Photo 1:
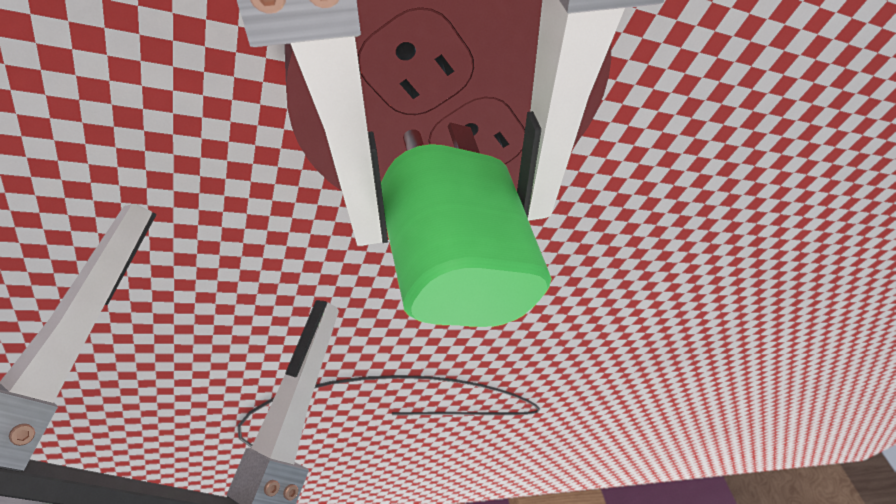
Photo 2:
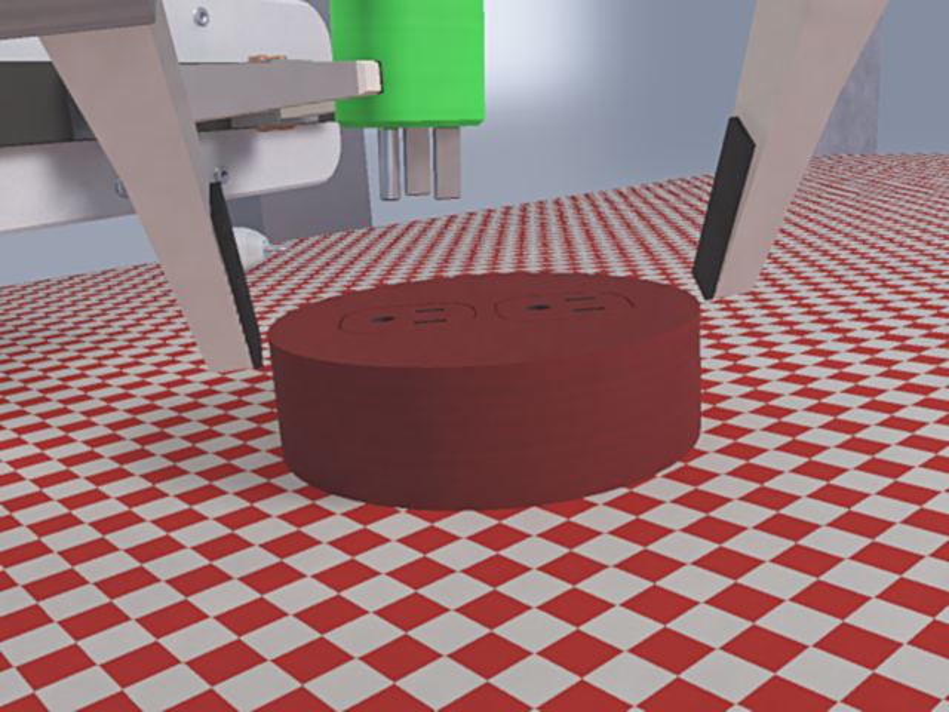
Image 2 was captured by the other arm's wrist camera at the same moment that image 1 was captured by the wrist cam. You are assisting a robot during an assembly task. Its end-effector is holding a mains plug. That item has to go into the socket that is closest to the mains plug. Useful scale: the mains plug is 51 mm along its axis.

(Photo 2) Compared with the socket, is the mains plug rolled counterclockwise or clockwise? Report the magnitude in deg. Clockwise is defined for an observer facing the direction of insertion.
Counterclockwise, 31.5 deg
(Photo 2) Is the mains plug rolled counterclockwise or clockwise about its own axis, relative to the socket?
Counterclockwise
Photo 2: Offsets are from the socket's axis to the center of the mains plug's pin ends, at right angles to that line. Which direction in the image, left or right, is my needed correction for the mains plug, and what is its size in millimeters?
Left, 3.5 mm
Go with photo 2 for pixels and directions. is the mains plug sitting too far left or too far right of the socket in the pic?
too far right
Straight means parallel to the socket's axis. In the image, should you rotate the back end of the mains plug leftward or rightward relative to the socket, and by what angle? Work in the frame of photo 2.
Leftward, 3.1°
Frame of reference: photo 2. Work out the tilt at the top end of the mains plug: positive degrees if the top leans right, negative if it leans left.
+3.1°
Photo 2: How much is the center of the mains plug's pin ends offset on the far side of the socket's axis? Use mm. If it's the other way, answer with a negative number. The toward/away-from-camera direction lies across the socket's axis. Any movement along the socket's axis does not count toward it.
-3.5
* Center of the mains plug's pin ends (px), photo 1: (431, 139)
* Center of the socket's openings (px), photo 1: (417, 65)
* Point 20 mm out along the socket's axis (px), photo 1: (429, 106)
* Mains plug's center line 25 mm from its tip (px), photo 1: (452, 208)
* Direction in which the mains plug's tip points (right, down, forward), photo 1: [-0.22, -0.78, 0.58]
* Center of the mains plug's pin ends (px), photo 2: (413, 198)
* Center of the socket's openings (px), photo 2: (408, 317)
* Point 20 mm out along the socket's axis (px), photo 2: (400, 232)
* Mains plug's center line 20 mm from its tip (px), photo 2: (410, 106)
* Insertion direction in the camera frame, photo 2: [0.06, 0.96, 0.26]
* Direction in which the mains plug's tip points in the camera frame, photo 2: [0.01, 0.97, 0.26]
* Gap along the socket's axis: 27.9 mm
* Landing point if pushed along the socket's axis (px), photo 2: (423, 319)
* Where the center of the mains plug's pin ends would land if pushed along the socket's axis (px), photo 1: (414, 80)
